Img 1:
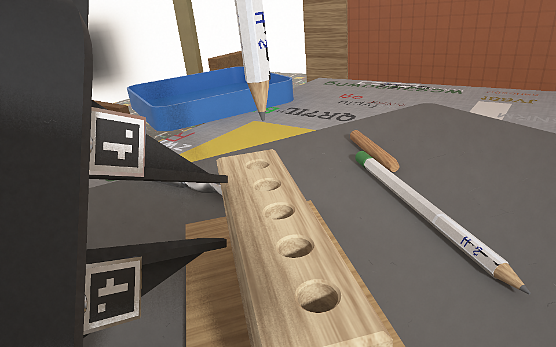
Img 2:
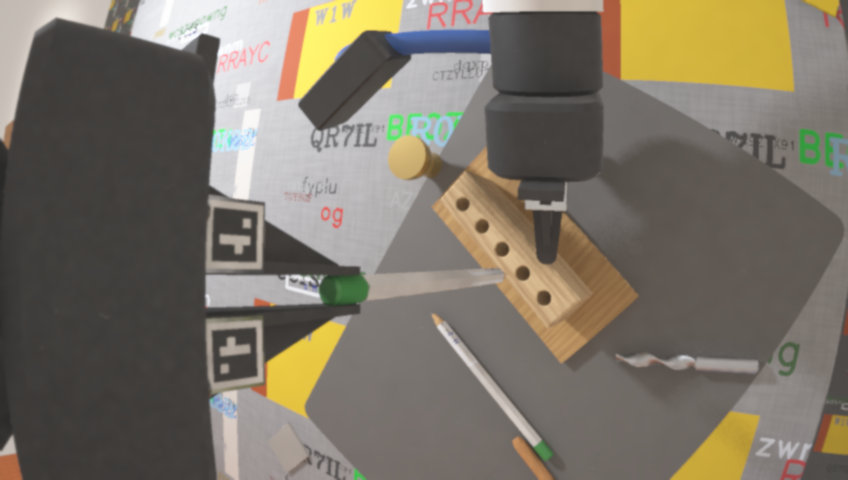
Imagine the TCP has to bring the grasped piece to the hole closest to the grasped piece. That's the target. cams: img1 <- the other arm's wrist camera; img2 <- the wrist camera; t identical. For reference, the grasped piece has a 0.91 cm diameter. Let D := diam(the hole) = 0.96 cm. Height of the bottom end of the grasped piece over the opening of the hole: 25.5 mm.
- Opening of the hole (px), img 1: [266, 184]
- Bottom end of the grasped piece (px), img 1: [263, 120]
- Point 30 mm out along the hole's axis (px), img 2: [505, 275]
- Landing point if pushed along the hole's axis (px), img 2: [520, 273]
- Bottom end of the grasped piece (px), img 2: [506, 274]
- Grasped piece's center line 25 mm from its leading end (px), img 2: [489, 276]
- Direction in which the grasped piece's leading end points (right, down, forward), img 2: [0.49, 0.02, 0.87]
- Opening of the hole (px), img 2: [522, 273]
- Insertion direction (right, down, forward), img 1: [0.08, 0.90, 0.43]

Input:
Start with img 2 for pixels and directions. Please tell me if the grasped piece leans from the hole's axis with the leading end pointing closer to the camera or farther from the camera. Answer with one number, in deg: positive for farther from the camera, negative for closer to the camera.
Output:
1

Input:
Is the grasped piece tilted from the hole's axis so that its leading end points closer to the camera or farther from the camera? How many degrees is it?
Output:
1° farther

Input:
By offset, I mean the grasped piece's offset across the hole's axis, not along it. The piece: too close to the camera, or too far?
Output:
Too far
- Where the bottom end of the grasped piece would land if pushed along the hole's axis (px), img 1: [270, 185]
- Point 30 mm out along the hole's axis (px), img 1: [258, 107]
